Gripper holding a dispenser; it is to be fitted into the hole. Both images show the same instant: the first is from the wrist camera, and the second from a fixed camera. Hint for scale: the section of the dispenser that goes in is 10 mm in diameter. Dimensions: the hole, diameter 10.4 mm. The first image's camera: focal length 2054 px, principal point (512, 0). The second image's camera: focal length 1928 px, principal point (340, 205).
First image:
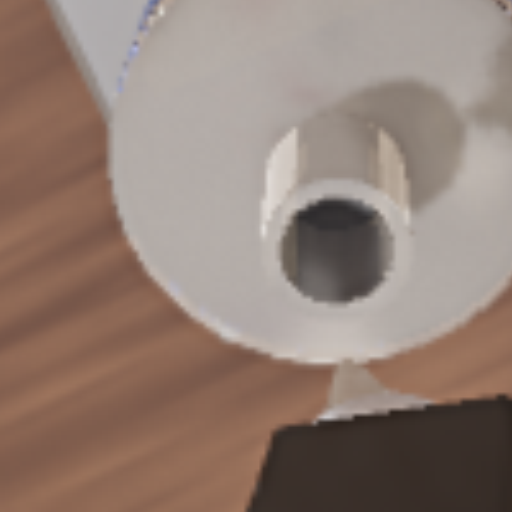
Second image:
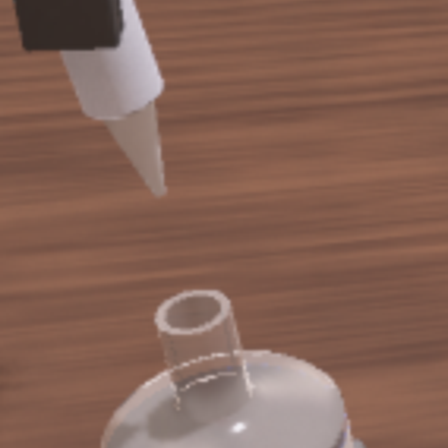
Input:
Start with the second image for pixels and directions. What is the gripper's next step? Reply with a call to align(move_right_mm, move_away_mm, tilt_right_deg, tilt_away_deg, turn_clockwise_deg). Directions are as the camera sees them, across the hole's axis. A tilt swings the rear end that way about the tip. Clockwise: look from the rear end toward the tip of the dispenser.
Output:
align(0.5, -0.7, 6, -3, 0)
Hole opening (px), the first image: (336, 250)
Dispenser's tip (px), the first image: (348, 370)
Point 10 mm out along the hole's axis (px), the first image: (337, 293)
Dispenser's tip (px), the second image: (160, 193)
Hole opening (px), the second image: (192, 311)
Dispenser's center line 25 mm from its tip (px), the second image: (112, 68)
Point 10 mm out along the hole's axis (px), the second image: (181, 265)
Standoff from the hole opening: 24.8 mm
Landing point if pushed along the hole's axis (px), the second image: (189, 310)
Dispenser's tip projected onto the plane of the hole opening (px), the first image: (345, 254)
